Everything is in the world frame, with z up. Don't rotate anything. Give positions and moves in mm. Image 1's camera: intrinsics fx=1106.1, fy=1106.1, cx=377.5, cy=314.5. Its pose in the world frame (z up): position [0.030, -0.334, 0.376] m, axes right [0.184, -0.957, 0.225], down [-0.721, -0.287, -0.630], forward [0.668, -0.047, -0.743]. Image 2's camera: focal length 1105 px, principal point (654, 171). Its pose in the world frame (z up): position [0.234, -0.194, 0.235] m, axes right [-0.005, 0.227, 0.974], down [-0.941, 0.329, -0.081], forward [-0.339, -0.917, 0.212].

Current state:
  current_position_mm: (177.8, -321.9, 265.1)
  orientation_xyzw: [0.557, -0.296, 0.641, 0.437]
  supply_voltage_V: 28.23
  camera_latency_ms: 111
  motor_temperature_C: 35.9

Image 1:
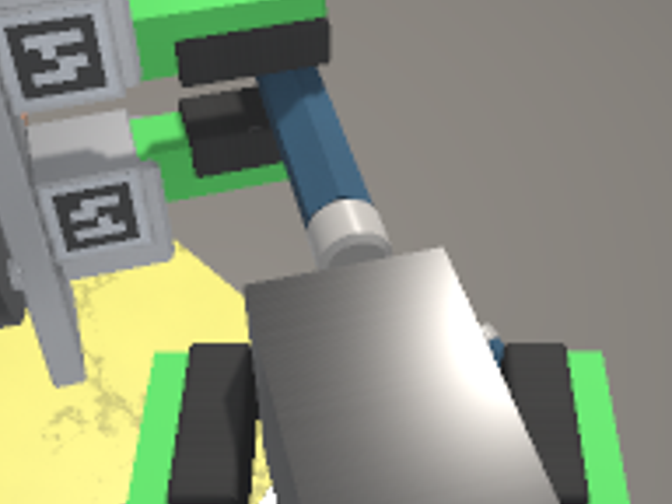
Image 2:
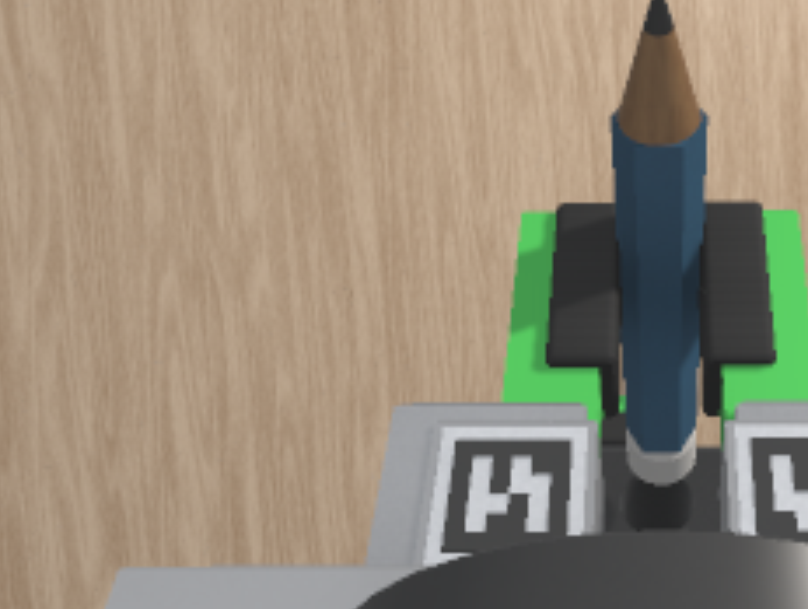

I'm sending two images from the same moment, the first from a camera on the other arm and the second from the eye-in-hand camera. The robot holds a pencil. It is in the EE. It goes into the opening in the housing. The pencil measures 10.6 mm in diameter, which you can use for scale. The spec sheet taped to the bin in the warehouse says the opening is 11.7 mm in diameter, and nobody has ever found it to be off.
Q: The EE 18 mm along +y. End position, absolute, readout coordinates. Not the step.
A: (177.8, -303.9, 265.1)

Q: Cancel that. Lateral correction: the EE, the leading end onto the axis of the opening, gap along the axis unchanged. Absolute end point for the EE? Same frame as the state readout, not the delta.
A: (176.6, -319.6, 263.9)
